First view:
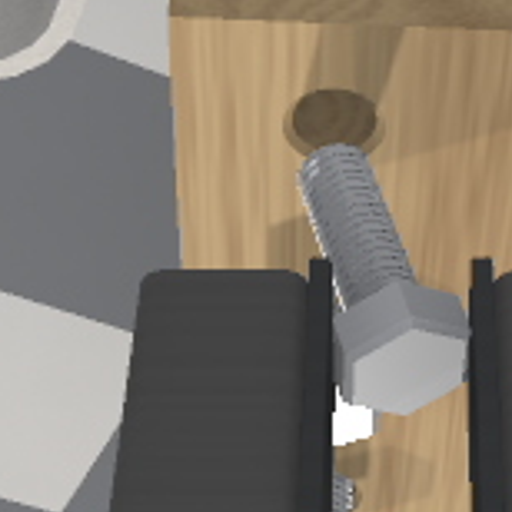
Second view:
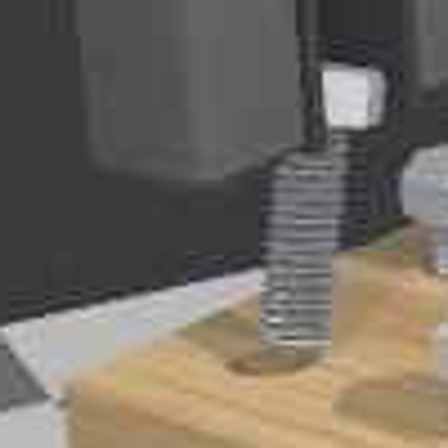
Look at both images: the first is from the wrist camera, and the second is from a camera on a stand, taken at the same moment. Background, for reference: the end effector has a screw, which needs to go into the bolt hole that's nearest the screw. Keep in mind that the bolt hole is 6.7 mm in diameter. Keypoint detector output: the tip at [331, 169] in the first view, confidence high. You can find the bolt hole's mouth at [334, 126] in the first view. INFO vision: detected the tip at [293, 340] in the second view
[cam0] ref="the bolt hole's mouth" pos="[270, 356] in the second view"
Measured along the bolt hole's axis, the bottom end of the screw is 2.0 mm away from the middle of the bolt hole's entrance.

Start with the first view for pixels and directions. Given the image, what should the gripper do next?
Swing the screw's rear end 16° left, pivoting on its tip. Shift the screw 3 mm towards the camera. Then slide it straight in.
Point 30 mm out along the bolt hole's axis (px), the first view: [322, 433]
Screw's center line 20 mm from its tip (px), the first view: [402, 355]
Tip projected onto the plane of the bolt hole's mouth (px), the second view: [295, 364]
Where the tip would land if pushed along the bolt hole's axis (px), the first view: [332, 152]
